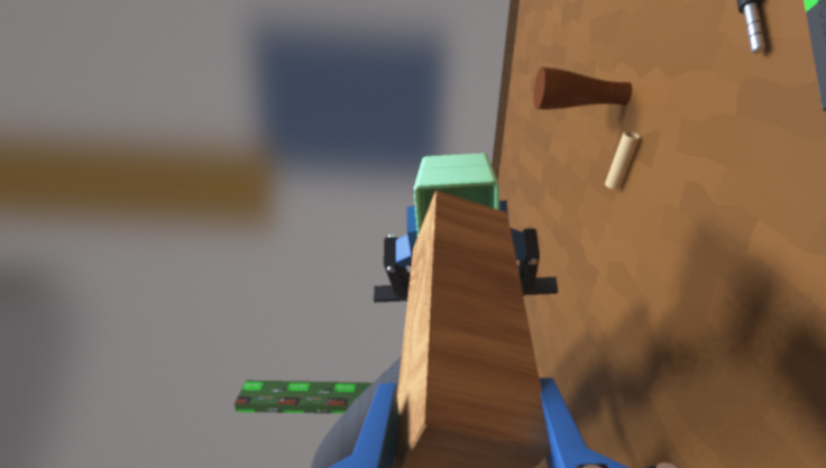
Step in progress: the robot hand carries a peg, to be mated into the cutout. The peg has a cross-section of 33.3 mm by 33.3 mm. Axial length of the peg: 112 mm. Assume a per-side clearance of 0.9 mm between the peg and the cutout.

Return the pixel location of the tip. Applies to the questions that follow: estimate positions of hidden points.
[458, 230]
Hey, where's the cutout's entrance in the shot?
[457, 223]
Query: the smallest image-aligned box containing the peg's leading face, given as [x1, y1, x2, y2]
[415, 191, 504, 265]
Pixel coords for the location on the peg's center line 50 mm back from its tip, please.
[460, 306]
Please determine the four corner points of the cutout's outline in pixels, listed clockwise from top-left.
[418, 189], [494, 185], [495, 255], [424, 258]
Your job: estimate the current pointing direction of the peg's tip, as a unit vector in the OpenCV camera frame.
[0.02, -0.60, 0.80]
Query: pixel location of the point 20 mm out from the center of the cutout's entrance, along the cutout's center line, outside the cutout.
[458, 238]
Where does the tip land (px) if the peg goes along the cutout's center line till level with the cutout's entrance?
[458, 223]
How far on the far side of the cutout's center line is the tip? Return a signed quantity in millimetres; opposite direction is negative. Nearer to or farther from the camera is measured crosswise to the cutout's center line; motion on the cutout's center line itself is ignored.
0.1
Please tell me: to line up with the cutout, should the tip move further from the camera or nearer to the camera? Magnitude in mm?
Nearer, 0.1 mm
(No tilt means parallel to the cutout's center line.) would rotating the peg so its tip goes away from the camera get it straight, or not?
yes
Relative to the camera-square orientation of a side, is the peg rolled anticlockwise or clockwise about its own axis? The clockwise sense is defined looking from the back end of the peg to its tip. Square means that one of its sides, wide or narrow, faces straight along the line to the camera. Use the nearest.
Clockwise
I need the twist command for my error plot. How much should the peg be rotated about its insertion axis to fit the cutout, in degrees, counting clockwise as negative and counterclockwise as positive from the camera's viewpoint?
23°
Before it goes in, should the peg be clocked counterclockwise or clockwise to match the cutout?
counterclockwise
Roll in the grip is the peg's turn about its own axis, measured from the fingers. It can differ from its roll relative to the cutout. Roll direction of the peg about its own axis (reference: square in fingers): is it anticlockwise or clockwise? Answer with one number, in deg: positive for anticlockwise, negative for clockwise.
-23
